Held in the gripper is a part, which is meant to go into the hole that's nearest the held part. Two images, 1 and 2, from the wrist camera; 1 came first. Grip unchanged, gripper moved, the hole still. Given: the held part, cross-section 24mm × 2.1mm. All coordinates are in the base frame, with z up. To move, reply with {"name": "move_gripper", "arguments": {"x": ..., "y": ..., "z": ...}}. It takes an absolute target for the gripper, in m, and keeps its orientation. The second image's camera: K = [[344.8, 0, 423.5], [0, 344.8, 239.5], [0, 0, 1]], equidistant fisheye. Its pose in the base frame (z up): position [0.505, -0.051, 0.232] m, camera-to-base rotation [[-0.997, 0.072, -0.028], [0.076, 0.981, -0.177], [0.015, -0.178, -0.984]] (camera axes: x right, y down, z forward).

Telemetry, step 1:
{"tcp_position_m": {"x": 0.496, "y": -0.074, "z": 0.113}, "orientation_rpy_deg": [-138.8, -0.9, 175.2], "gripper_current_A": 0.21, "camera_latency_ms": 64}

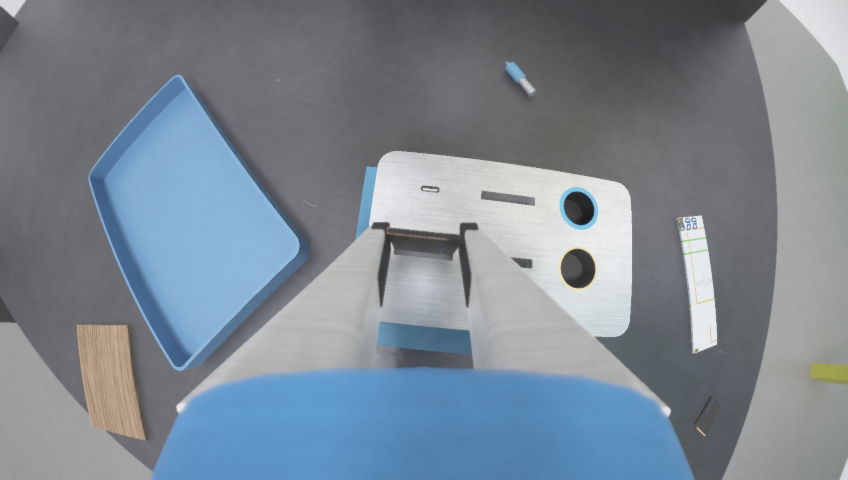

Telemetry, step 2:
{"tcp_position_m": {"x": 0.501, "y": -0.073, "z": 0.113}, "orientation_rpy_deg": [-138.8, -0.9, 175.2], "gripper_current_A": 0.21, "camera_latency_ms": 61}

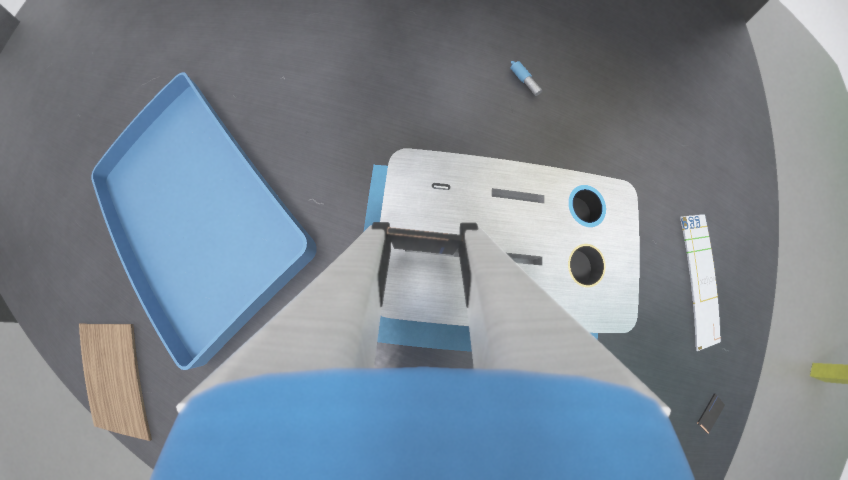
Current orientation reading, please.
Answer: [-138.8, -0.9, 175.2]
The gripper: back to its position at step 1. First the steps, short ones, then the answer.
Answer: Now at {"x": 0.501, "y": -0.073, "z": 0.113}
Move by {"x": -0.005, "y": -0.001, "z": 0.000}
x: 0.501 - 0.005 = 0.496
y: -0.073 - 0.001 = -0.074
z: 0.113 + 0.000 = 0.113
Answer: {"name": "move_gripper", "arguments": {"x": 0.496, "y": -0.074, "z": 0.113}}
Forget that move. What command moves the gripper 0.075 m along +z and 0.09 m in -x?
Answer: {"name": "move_gripper", "arguments": {"x": 0.411, "y": -0.073, "z": 0.188}}
